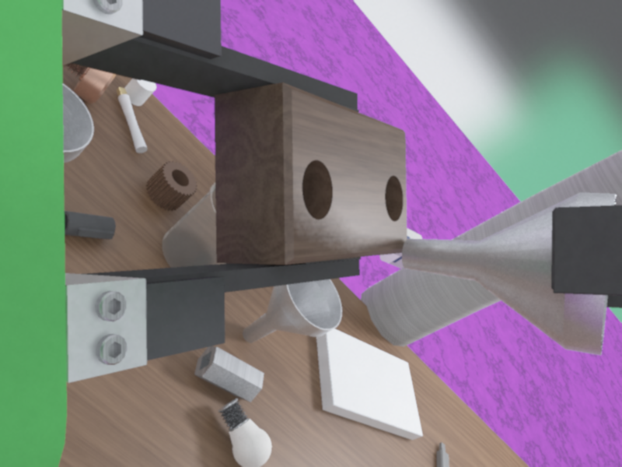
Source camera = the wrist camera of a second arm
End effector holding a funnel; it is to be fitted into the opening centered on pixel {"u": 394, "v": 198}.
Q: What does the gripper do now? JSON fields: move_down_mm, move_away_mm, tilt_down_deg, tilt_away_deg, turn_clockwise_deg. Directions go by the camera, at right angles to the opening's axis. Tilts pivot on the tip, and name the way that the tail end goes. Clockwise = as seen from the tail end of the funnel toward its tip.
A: {"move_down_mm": -20.2, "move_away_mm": -7.7, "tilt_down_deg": -5, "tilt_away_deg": -2, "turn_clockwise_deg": 0}
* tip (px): (407, 253)
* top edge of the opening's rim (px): (394, 175)
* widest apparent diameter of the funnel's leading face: 30 px
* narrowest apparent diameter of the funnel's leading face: 10 px
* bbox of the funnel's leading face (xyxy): [401, 238, 412, 268]
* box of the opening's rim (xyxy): [385, 175, 403, 221]
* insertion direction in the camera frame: [-0.85, 0.01, 0.53]
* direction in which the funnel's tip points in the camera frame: [-0.87, -0.08, 0.49]
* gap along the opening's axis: 1 mm
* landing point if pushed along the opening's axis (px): (403, 253)
